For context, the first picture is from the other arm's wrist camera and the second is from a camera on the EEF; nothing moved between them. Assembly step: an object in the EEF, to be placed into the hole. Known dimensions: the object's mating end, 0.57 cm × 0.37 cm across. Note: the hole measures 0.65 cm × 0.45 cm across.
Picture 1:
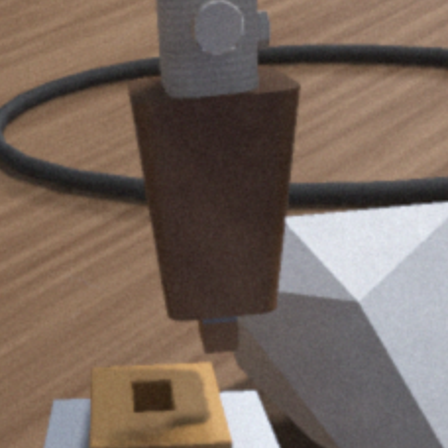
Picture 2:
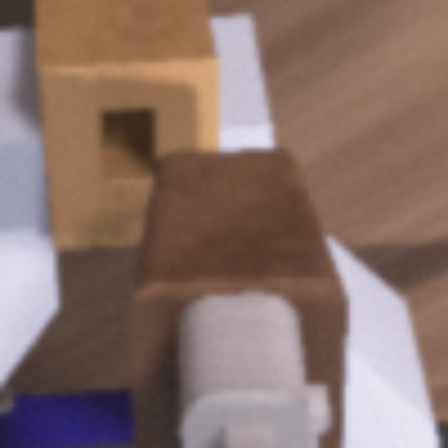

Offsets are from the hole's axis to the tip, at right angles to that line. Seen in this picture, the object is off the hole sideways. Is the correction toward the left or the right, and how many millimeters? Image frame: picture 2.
Toward the left, 7.4 mm
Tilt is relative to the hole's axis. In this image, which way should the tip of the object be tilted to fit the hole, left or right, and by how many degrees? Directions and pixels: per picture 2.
Left, 3 degrees
